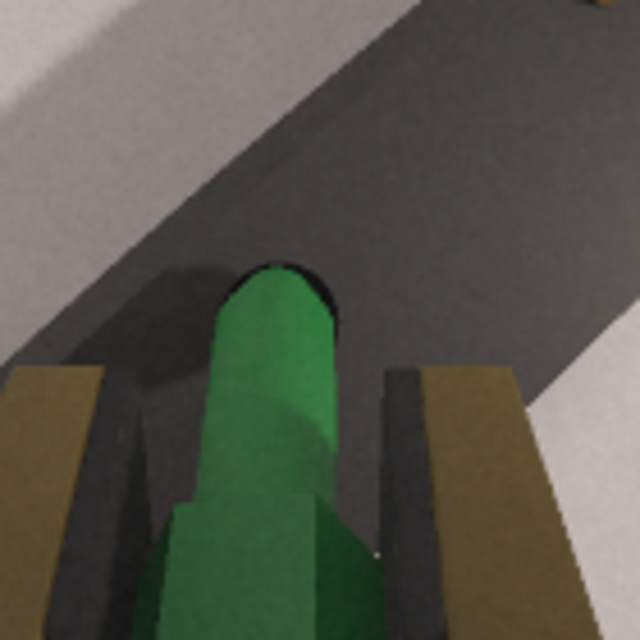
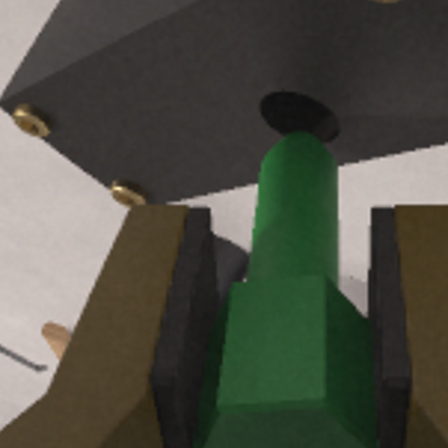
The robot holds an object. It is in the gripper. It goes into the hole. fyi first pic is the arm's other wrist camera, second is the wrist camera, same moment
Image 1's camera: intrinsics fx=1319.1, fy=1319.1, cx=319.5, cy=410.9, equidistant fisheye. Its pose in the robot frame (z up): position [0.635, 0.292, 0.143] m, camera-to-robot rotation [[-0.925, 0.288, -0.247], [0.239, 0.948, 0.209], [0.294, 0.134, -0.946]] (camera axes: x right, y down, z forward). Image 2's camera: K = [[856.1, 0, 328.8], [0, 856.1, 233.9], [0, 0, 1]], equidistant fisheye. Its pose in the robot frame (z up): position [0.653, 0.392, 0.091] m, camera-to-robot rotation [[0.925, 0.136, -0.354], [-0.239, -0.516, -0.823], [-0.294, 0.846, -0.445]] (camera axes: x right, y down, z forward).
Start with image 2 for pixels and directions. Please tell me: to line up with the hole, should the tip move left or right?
Left
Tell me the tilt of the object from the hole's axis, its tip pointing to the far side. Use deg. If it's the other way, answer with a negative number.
31
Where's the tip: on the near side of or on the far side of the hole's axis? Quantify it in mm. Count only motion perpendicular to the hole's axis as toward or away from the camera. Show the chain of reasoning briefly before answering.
Image 2: tip at (300, 150), hole at (299, 118)
Image 1: tip at (276, 297), hole at (279, 324)
Let g be the gap along the axis, d the offset away from image 2's camera, and s the offset to the right in image 2
s ≈ 1.7 mm
In image 2 it looks 3.9 mm out along the axis: 0.84 g + 0.54 d = 3.9
In image 1 it looks -2.3 mm across the axis (down is positive): -1.0 d + 0.04 s = -2.3
Solving: g = 3.1 mm, d = 2.4 mm
Final answer: Far side, 2.4 mm
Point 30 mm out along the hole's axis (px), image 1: (396, 356)
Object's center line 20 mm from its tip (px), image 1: (269, 432)
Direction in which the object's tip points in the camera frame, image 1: [0.00, -0.58, 0.82]
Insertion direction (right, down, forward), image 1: [-0.29, -0.13, 0.95]
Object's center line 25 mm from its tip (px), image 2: (294, 263)
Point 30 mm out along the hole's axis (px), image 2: (220, 319)
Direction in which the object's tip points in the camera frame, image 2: [0.00, -0.58, 0.82]
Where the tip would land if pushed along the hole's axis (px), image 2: (307, 132)
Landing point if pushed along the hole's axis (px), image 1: (267, 295)
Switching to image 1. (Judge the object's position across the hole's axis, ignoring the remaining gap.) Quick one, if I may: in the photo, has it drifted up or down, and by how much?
Up, 2.3 mm
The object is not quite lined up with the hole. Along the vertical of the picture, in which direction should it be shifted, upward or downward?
Downward
